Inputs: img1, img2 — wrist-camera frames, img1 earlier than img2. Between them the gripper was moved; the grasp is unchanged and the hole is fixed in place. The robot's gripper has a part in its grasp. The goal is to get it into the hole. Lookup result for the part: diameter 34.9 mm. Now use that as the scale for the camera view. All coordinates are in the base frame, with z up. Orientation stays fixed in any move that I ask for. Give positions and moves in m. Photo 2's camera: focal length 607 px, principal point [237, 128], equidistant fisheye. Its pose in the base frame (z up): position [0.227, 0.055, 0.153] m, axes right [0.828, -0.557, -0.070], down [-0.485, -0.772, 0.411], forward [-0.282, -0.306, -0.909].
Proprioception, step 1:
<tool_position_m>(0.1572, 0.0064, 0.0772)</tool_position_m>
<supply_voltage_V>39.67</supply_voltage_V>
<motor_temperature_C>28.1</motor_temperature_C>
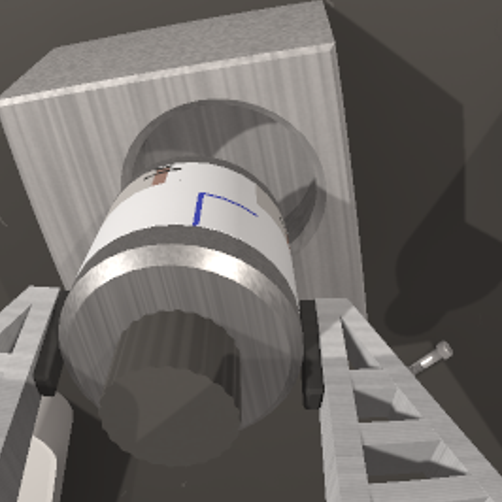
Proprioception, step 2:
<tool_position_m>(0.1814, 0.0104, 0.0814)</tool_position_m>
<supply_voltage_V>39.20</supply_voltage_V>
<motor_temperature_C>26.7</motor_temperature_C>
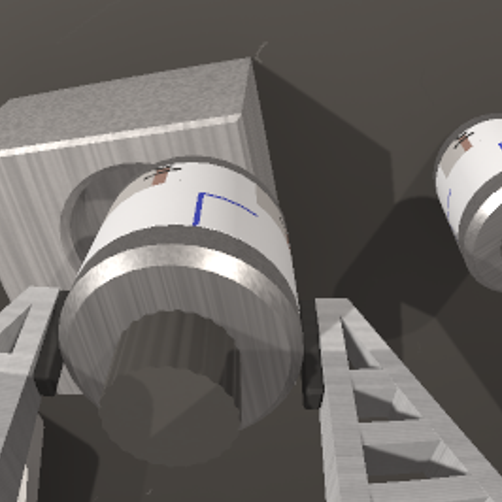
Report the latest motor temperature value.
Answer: 26.7 C
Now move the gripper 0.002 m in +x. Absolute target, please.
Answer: (0.1834, 0.0104, 0.0814)
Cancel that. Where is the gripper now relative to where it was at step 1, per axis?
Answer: (0.0242, 0.0040, 0.0042)
